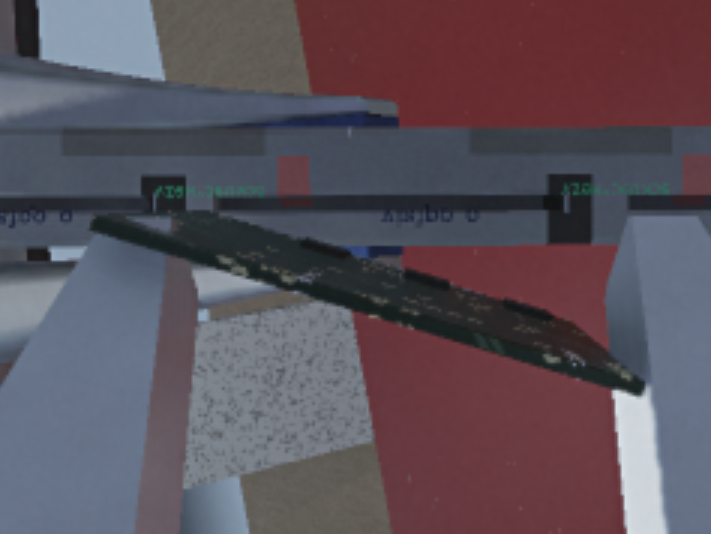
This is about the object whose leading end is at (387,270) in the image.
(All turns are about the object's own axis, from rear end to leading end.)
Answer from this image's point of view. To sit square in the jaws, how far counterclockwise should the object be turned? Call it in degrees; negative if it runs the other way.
+17
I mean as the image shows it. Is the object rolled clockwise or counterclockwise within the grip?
Clockwise
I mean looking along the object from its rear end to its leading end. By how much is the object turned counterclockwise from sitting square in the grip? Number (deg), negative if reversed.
-17
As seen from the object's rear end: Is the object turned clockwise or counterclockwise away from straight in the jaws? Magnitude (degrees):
17 deg clockwise
